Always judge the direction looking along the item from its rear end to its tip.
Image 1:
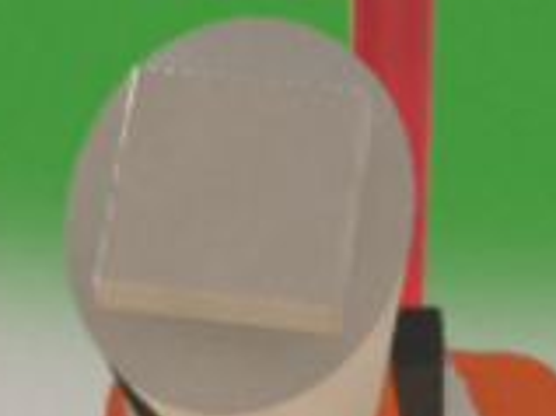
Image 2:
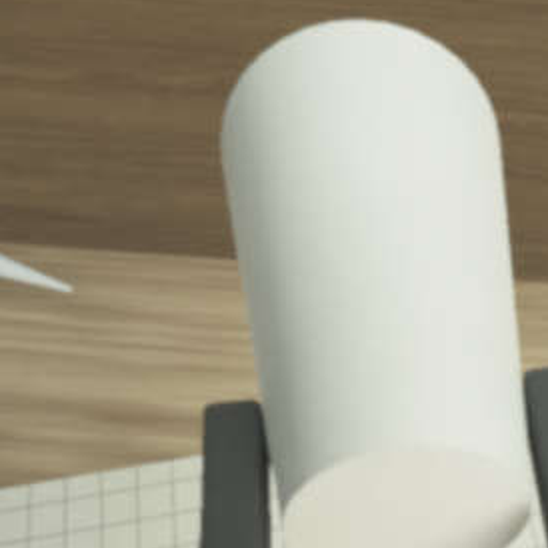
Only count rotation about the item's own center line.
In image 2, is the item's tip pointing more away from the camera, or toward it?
away

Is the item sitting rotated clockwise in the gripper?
no

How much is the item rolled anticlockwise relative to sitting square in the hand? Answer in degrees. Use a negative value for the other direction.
+5
